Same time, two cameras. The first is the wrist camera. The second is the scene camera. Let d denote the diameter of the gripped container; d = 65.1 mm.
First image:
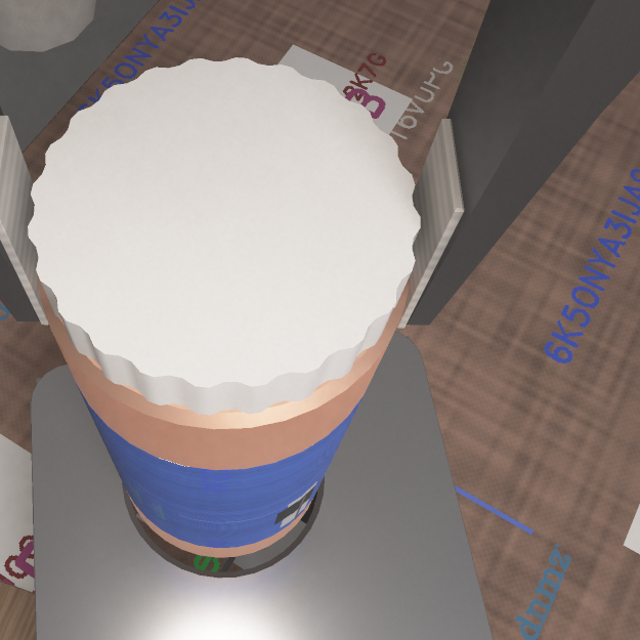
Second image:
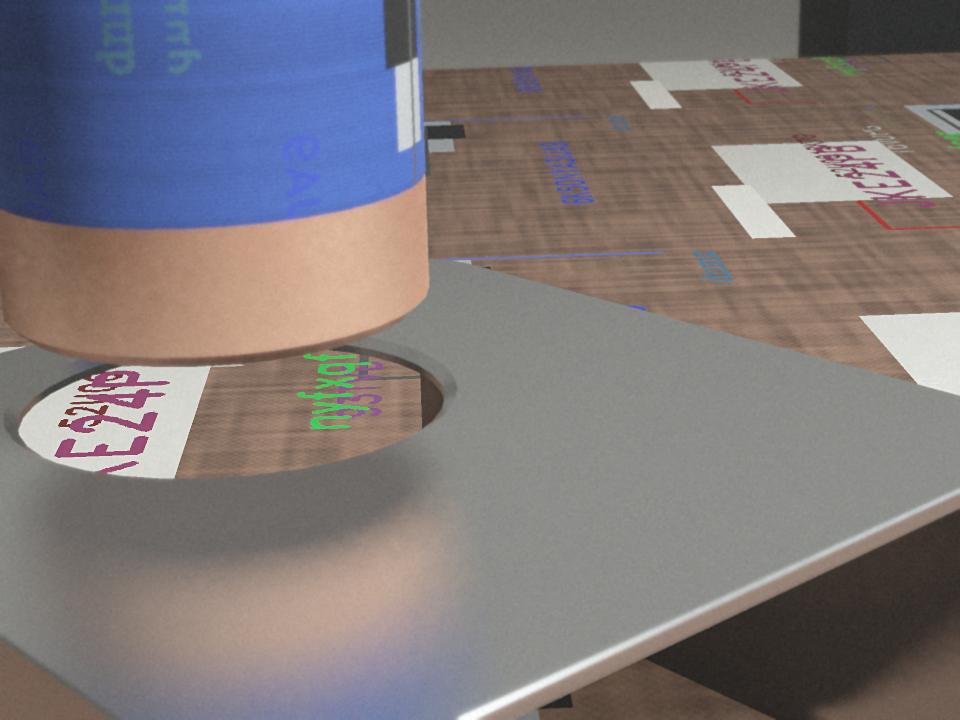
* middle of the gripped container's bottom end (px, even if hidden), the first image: (221, 457)
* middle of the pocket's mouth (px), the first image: (223, 472)
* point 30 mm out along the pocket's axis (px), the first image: (223, 448)
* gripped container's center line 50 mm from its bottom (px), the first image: (222, 407)
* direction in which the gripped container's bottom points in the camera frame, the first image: [0.00, 0.41, 0.91]
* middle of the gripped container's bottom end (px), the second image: (219, 305)
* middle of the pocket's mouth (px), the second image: (233, 395)
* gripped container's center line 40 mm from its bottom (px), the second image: (200, 46)
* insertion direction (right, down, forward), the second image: [0.03, 0.95, 0.31]
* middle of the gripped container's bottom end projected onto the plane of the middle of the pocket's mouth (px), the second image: (226, 393)
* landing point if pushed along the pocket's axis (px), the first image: (221, 469)

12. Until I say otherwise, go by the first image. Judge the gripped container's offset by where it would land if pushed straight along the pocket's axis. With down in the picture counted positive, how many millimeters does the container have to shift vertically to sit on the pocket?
1.3 mm

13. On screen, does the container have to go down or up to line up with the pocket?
Down

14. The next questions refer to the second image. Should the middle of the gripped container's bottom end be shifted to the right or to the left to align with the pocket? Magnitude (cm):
right, 0.11 cm
